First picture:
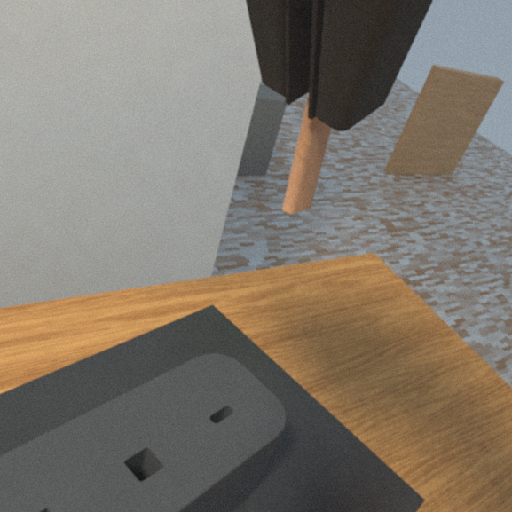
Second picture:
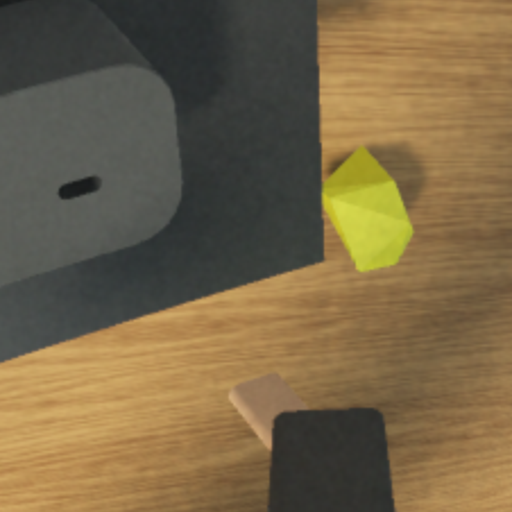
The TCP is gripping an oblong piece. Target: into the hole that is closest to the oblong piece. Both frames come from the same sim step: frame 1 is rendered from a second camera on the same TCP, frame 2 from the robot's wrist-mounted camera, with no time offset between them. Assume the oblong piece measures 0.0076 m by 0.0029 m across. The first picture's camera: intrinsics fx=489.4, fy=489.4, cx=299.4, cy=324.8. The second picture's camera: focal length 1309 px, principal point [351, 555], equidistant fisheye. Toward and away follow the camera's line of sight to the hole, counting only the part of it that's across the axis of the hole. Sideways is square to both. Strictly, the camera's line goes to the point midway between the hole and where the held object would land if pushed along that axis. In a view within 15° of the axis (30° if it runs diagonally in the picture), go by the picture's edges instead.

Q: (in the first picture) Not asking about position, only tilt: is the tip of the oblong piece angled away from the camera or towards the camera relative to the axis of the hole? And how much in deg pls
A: 4° towards
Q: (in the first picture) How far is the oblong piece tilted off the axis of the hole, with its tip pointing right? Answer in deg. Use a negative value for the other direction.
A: 5
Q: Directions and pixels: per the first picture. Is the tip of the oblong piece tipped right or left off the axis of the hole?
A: Right
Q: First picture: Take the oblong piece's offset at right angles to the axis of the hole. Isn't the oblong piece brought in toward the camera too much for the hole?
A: No
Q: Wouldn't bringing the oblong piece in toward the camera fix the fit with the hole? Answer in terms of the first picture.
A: Yes
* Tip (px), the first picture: [296, 208]
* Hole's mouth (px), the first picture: [221, 414]
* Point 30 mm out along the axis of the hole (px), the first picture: [247, 340]
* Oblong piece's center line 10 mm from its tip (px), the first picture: [308, 160]
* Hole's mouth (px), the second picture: [80, 187]
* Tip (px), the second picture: [255, 387]
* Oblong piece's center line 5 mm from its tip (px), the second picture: [270, 406]
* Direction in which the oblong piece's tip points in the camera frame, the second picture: [-0.45, -0.57, 0.69]
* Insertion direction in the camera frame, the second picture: [-0.45, -0.65, 0.61]
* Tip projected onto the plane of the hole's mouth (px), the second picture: [101, 170]
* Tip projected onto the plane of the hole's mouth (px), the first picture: [227, 402]
